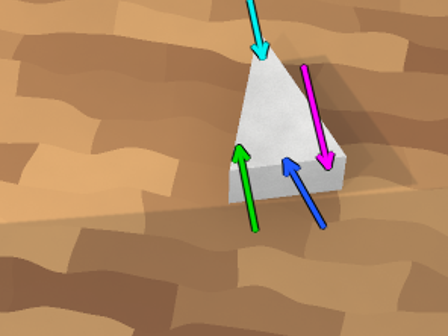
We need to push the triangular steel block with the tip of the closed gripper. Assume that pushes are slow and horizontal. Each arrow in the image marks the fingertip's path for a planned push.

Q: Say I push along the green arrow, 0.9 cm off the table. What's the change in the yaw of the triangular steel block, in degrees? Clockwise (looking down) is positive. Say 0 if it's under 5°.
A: 34
